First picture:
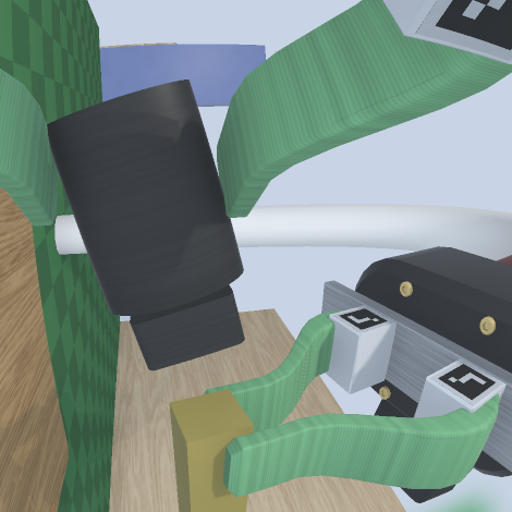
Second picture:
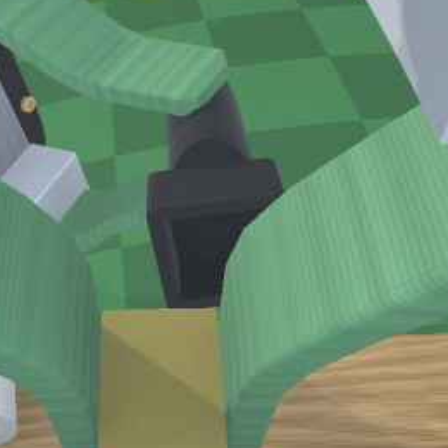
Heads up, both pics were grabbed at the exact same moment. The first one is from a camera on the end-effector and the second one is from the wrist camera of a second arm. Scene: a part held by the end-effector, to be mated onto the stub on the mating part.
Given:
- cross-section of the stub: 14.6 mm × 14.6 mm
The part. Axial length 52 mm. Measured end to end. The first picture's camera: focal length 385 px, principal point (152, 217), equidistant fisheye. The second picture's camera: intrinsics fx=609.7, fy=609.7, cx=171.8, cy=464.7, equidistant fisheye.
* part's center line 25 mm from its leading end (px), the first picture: (157, 230)

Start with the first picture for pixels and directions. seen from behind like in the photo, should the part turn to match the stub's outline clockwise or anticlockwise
anticlockwise

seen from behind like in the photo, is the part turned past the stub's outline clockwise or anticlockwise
clockwise

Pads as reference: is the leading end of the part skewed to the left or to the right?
right
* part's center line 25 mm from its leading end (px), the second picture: (212, 179)

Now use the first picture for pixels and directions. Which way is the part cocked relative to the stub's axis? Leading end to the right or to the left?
right

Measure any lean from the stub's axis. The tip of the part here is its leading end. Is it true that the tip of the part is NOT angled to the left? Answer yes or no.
yes
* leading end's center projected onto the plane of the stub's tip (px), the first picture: (193, 390)
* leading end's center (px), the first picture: (190, 334)

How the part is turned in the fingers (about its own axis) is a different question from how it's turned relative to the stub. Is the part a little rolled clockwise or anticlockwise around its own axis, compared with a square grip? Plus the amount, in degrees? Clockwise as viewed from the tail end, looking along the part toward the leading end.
0°
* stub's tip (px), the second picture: (160, 340)
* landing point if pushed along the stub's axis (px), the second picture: (231, 341)

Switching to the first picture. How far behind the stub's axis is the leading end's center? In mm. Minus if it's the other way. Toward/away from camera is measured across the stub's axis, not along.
9.4

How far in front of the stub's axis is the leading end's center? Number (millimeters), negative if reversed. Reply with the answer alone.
-9.4

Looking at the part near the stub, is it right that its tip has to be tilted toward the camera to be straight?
Yes
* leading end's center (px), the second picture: (223, 256)
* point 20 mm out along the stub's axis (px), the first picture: (207, 337)
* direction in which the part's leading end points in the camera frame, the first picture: [0.30, 0.93, 0.21]
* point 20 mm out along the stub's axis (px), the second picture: (157, 235)
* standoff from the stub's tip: 15.8 mm
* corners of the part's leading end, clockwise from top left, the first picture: (145, 326), (224, 301), (247, 342), (148, 373)
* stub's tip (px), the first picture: (209, 413)

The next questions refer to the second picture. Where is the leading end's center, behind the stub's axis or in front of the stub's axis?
behind

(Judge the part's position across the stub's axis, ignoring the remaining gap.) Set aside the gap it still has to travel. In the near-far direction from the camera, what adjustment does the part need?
Move it nearer the camera.
